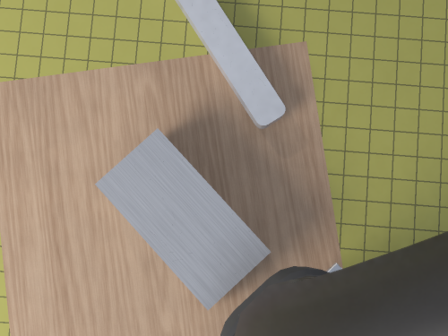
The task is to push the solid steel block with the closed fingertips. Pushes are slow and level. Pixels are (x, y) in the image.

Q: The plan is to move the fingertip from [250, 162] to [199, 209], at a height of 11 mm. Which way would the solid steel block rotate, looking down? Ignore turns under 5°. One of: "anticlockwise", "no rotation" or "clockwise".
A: no rotation
